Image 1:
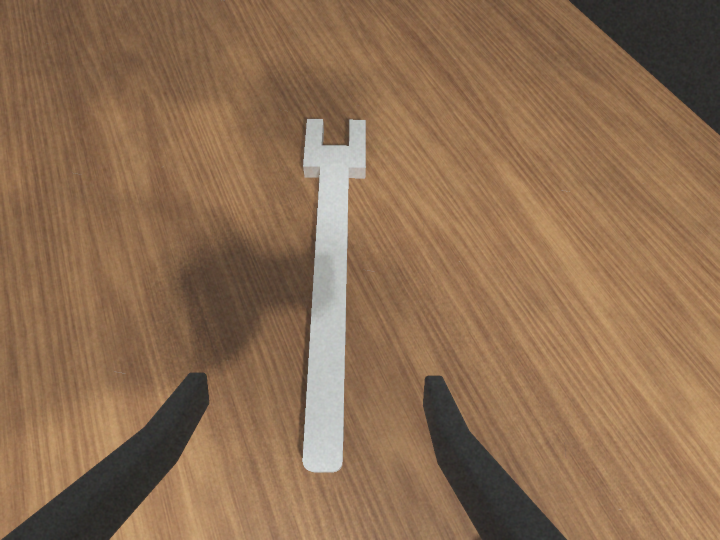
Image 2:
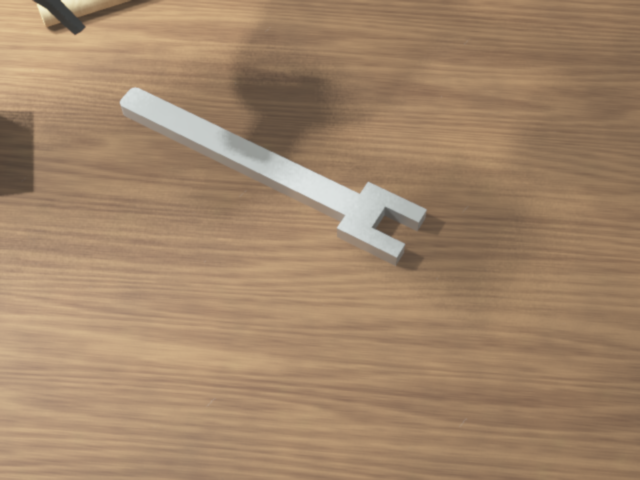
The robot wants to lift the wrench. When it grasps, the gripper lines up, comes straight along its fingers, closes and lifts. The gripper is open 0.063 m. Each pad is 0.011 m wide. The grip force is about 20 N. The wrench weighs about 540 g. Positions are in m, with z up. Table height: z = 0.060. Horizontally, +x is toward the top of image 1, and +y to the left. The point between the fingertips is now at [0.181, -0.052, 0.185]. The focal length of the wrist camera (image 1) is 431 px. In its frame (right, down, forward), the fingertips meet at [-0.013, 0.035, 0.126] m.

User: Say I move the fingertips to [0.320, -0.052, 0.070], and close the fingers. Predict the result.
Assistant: It's held firmly, and lifts cleanly.

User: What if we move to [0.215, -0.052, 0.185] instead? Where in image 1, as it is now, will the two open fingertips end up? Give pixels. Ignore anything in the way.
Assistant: [225, 282] and [416, 286]

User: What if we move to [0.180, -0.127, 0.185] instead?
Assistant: [463, 390] and [673, 393]
